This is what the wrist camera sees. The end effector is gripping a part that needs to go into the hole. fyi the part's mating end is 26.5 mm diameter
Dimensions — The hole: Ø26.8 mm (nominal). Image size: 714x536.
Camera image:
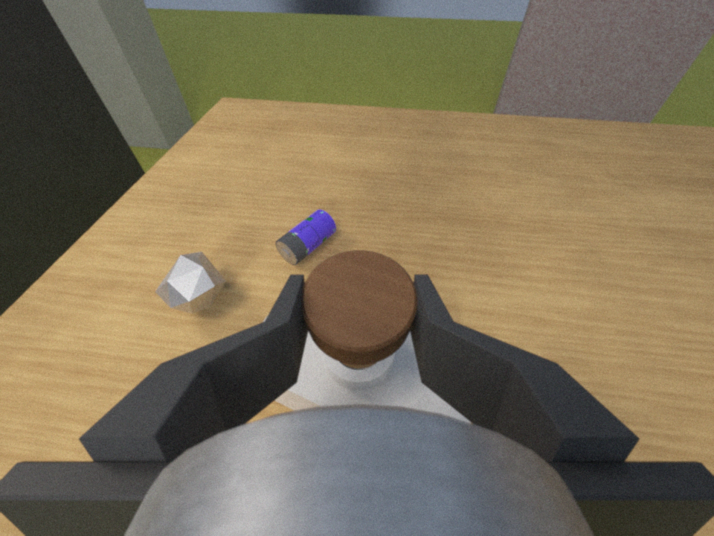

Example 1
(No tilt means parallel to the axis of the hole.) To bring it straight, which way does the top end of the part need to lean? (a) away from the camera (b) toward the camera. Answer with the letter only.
a

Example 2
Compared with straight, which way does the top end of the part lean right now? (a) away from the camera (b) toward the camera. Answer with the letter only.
b

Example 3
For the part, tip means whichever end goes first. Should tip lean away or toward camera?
toward

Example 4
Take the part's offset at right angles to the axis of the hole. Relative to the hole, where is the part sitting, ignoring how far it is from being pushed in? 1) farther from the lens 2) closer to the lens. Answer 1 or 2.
2

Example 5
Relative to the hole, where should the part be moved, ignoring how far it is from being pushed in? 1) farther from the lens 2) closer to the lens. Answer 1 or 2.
1
